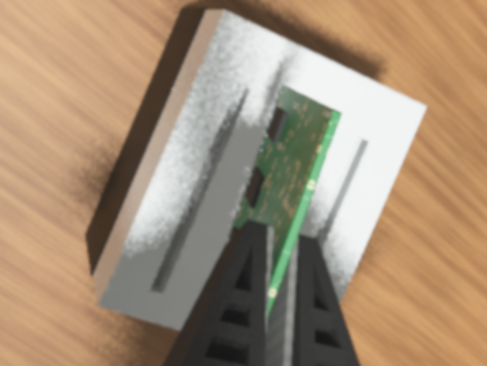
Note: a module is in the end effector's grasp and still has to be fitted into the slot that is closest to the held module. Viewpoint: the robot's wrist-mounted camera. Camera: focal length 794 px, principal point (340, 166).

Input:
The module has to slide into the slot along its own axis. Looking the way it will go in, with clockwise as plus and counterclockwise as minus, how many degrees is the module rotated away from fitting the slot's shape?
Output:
-4°
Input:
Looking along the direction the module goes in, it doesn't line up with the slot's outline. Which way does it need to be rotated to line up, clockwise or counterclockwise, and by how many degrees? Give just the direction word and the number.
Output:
clockwise 4
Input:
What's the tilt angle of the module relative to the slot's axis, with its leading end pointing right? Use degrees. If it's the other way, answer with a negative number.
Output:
8
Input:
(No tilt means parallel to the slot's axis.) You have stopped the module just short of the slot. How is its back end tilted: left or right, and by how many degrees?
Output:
Left, 8°
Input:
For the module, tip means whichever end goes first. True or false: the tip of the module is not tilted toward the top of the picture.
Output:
True
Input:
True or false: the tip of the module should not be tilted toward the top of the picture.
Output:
False
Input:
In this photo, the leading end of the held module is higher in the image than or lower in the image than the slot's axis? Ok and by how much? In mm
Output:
Higher, 2.2 mm
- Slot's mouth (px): (200, 189)
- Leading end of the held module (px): (244, 199)
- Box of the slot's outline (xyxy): [150, 84, 250, 294]
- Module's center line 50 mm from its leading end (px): (268, 258)
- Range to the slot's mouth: 20.7 cm
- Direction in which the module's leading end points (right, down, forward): [-0.20, -0.16, 0.97]
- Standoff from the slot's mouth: 22.6 mm
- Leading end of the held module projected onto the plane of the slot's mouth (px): (224, 179)
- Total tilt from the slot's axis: 8°
